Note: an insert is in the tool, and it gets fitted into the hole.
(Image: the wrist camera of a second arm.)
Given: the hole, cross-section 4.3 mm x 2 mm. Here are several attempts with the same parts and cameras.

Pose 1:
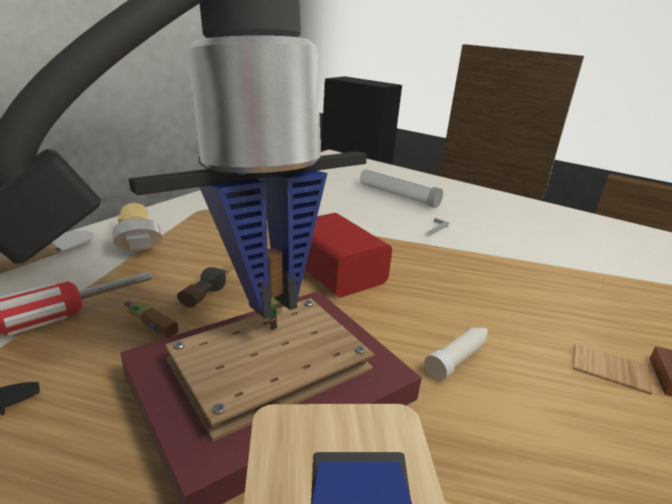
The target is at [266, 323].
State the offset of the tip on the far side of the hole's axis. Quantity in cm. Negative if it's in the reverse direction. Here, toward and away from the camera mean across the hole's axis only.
-0.8
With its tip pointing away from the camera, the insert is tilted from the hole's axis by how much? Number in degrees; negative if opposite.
-3
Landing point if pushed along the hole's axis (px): [273, 331]
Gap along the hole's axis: 0.2 cm

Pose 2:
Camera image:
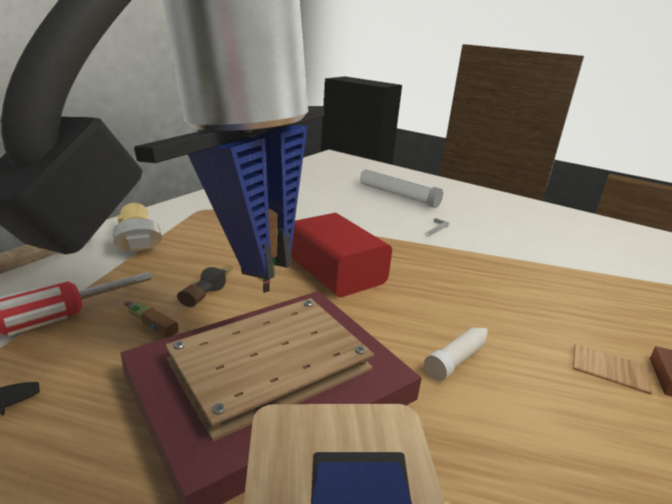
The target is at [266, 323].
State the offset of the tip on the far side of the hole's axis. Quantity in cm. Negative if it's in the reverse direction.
0.0
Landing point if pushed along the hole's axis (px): [266, 322]
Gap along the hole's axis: 2.1 cm
